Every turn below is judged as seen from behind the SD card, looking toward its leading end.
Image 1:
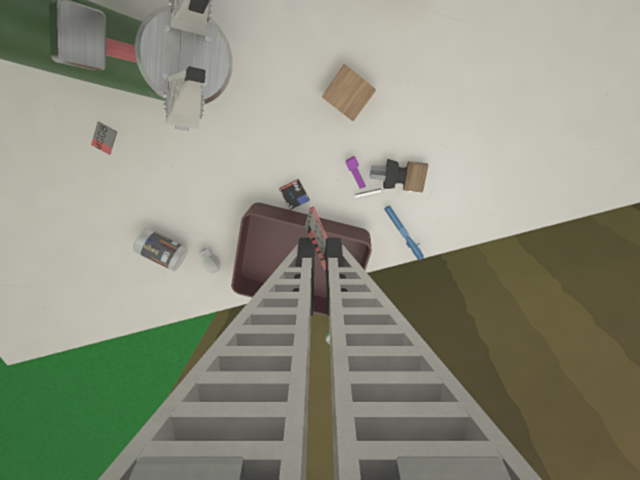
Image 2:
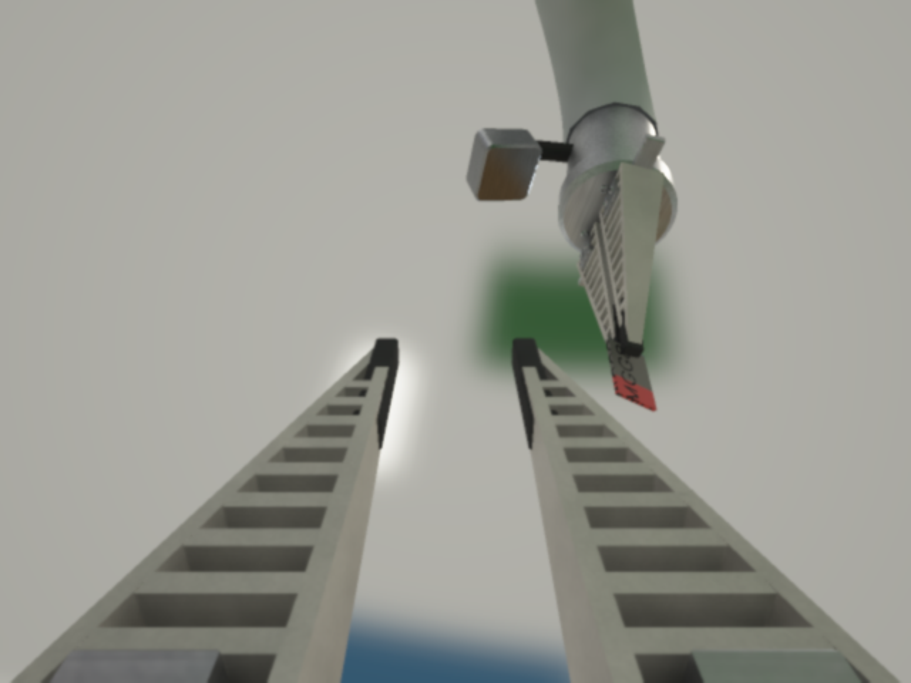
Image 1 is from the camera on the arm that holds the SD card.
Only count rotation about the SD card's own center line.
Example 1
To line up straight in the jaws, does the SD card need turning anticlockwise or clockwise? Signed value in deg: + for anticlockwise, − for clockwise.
-22.2
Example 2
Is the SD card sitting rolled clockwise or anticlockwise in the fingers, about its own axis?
Anticlockwise
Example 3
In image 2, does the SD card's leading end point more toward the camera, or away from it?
Toward
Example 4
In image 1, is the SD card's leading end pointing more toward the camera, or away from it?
Away
